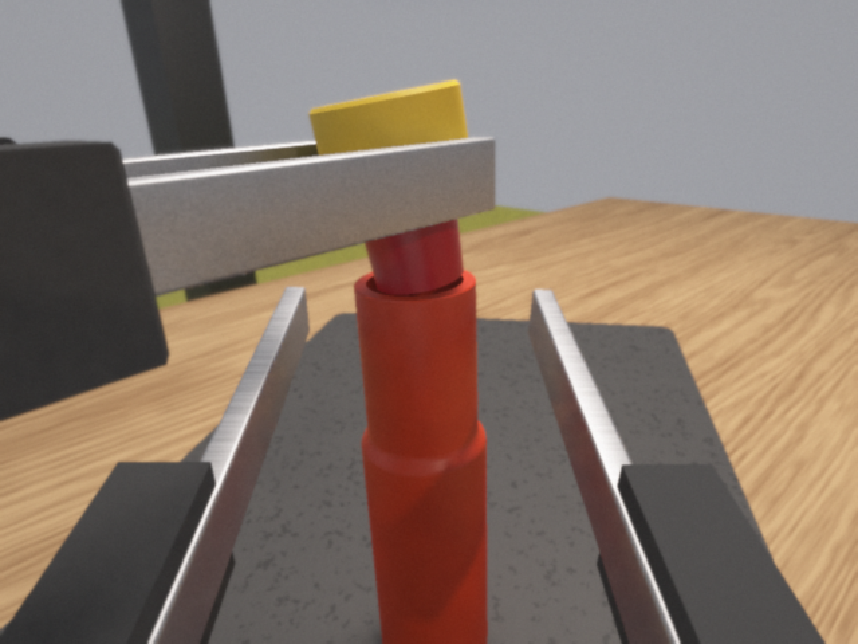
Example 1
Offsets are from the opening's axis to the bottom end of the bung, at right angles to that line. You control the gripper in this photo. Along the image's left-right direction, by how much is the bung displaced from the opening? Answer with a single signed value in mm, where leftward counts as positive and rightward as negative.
-2 mm
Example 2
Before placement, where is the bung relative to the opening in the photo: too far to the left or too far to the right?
It's too far to the right.
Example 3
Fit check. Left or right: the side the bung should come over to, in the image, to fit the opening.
Left
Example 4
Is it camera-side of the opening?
Yes.
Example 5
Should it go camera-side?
No.
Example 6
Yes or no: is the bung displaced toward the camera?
Yes
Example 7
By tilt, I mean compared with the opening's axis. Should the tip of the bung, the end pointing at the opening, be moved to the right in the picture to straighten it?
No
